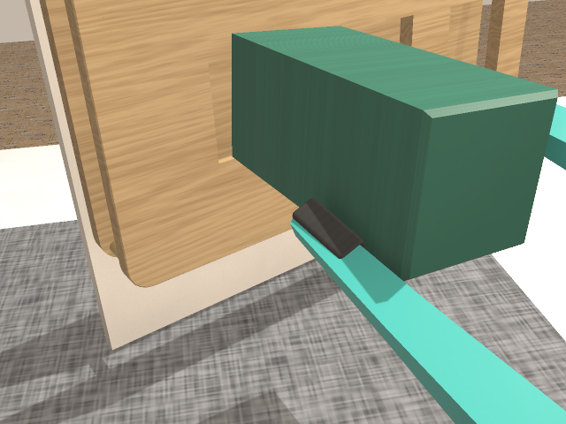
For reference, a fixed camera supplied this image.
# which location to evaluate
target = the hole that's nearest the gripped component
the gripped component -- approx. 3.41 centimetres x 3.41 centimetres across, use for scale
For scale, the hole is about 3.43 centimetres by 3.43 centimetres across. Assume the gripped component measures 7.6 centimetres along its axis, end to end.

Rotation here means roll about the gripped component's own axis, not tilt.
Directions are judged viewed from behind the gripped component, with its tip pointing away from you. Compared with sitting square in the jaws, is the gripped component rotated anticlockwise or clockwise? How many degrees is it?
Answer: clockwise, 28 degrees

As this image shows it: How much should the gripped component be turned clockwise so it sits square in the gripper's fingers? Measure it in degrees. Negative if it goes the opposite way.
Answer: -28

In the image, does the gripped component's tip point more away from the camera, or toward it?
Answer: away

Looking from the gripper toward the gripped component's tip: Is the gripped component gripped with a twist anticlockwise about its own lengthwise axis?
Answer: no
